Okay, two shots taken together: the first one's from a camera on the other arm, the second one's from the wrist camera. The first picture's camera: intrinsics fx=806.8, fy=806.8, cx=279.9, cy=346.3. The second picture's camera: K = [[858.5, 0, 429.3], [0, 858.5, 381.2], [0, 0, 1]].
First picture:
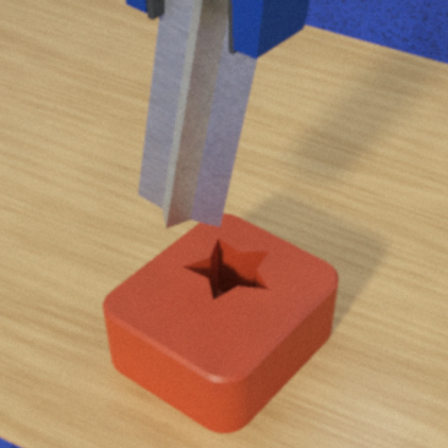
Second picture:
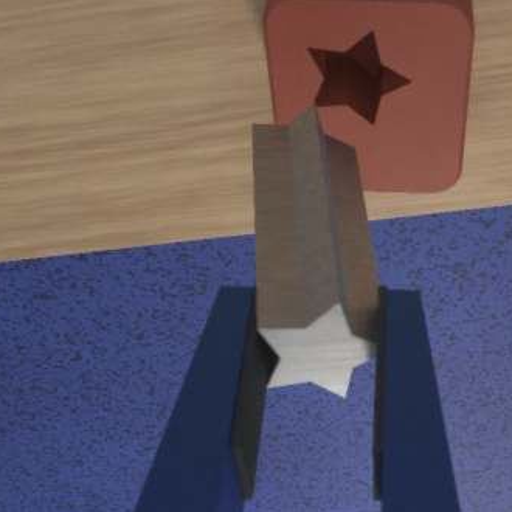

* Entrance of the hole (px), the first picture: (230, 268)
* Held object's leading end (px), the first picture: (184, 203)
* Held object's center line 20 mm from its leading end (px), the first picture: (197, 128)
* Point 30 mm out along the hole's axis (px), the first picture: (230, 165)
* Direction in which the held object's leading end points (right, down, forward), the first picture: [-0.22, 0.65, 0.72]
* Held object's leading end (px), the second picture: (300, 150)
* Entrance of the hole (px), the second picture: (355, 79)
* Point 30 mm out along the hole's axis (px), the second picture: (348, 176)
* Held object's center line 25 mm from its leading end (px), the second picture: (308, 227)
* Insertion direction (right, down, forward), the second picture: [-0.01, -0.80, 0.60]
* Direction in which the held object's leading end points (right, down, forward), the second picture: [-0.15, -0.72, 0.67]
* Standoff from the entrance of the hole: 17.5 mm
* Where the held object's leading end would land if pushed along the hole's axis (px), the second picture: (307, 96)
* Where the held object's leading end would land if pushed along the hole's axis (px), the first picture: (187, 260)
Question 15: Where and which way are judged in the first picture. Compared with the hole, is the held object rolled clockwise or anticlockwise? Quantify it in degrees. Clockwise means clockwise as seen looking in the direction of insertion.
0 degrees
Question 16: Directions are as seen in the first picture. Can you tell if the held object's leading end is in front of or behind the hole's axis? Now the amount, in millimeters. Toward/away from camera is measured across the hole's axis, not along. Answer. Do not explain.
Behind, 3.2 mm
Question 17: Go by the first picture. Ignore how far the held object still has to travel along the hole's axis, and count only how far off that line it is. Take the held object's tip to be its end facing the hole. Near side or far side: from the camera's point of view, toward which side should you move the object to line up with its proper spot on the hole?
Near side
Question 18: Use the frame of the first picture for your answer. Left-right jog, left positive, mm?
-10.5 mm
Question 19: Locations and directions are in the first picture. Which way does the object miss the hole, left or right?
left
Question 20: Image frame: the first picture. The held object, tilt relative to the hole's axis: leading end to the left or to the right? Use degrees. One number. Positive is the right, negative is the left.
-10
